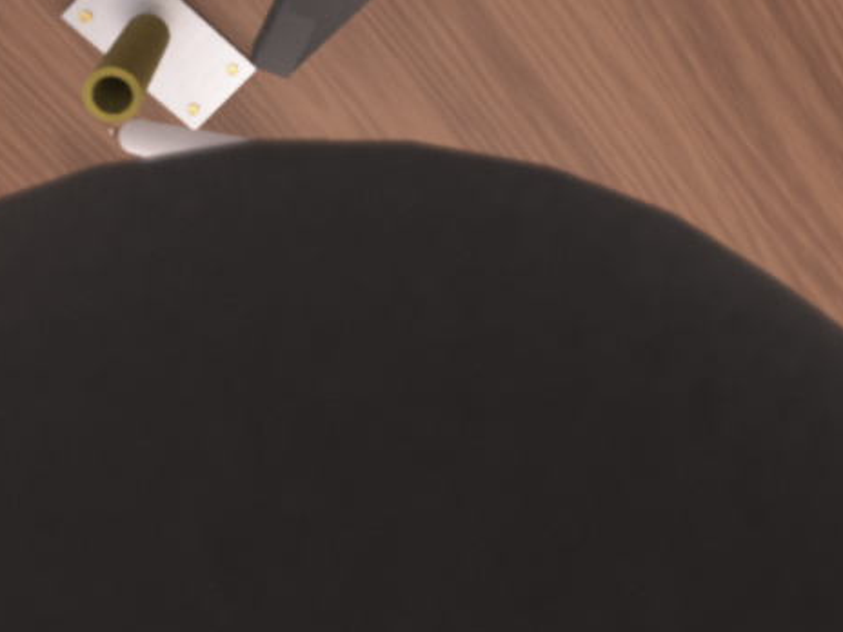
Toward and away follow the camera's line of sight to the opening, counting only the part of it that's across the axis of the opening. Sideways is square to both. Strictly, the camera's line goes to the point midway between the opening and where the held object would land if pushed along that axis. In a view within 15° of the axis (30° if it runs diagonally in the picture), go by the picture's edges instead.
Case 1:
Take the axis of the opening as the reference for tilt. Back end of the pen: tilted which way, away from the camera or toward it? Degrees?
Toward the camera, 26°

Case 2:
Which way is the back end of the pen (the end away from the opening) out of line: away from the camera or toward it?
Toward it

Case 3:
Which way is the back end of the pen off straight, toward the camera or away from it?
Toward the camera, by 26°.

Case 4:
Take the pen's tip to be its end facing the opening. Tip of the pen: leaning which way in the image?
Left

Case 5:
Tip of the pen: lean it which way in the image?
Right

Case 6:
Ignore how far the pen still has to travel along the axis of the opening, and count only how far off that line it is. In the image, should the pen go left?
Yes

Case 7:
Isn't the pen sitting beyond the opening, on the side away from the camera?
Yes

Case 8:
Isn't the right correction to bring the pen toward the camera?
Yes

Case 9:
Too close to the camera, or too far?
Too far.
